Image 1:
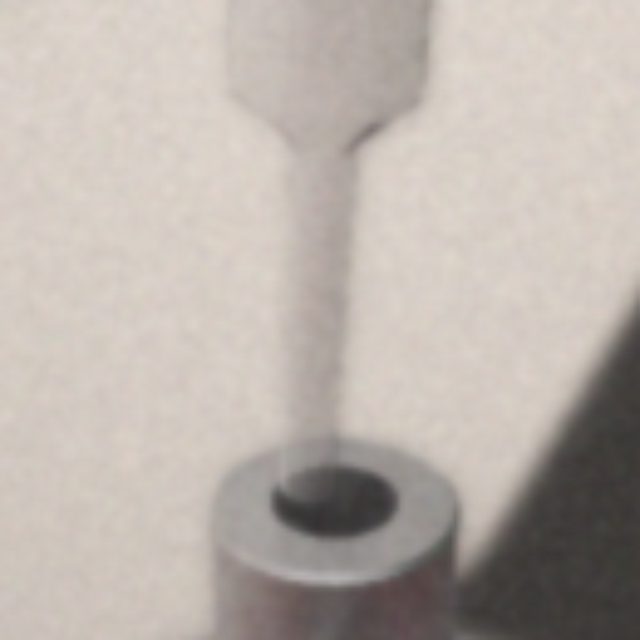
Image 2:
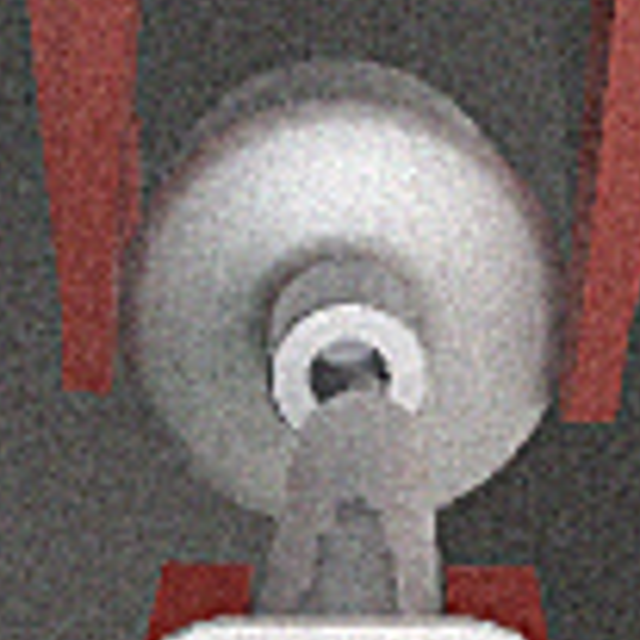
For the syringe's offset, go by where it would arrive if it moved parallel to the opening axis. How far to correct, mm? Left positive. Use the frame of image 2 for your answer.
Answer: 1.4 mm

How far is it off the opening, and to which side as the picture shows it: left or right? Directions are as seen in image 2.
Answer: 1.4 mm to the right

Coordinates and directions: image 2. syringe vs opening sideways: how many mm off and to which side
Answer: 1.4 mm, right

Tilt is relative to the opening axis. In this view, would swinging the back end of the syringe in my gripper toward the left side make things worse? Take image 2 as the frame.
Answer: Yes

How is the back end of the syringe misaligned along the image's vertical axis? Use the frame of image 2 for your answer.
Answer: Tilted up

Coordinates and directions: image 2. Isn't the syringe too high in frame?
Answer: No

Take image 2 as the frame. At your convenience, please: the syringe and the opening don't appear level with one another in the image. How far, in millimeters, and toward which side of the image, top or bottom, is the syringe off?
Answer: Toward the bottom, 1.1 mm

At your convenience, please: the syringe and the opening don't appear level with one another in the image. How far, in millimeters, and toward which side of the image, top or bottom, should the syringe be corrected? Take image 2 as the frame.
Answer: Toward the top, 1.1 mm
